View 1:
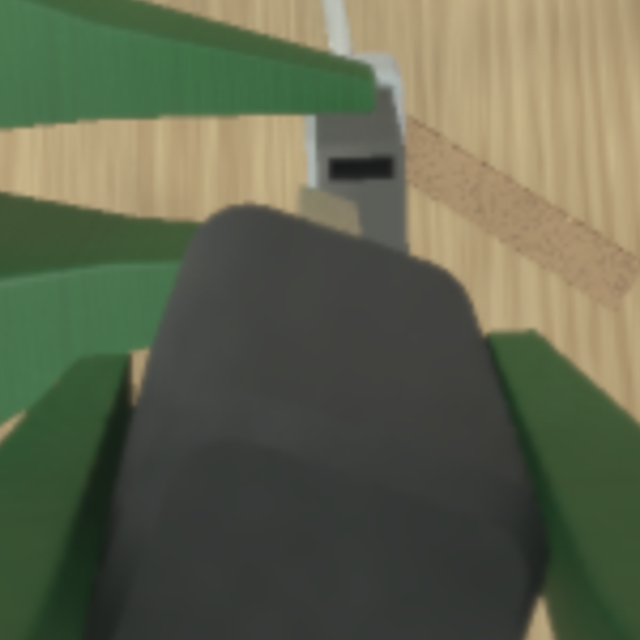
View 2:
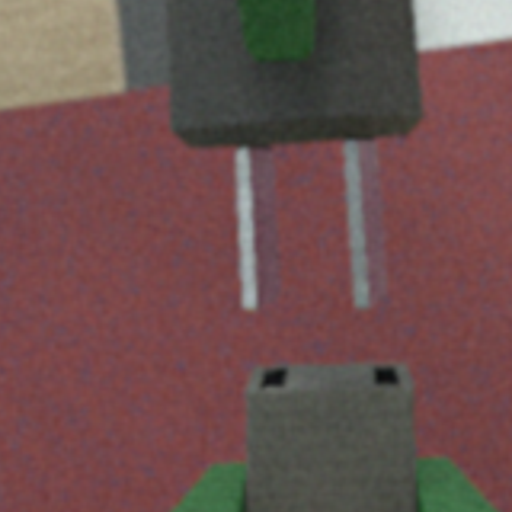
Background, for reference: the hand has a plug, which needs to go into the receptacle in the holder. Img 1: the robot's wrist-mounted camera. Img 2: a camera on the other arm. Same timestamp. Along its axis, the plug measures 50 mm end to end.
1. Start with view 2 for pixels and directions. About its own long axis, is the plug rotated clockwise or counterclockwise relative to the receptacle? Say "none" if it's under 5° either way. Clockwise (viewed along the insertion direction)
clockwise
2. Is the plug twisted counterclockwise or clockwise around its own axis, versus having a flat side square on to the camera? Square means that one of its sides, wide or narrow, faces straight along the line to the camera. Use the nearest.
clockwise
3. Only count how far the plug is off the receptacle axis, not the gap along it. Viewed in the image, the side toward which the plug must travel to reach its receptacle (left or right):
Right
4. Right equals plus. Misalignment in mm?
-1 mm
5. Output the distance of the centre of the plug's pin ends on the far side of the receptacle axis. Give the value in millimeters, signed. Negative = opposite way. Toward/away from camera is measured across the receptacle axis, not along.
-7
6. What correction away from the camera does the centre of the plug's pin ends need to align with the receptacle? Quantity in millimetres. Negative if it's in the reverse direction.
7
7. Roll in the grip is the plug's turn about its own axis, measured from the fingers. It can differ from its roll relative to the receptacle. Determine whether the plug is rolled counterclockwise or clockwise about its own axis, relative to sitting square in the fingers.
clockwise
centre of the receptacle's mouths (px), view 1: x=363, y=222
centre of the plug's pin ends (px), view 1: x=306, y=254
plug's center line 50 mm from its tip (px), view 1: x=318, y=622
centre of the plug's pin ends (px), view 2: x=316, y=304
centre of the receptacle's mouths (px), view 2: x=330, y=376
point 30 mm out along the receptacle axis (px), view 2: x=327, y=112
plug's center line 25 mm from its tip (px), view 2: x=302, y=72
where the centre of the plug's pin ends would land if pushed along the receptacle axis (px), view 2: x=317, y=394
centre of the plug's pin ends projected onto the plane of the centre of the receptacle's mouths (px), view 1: x=306, y=213
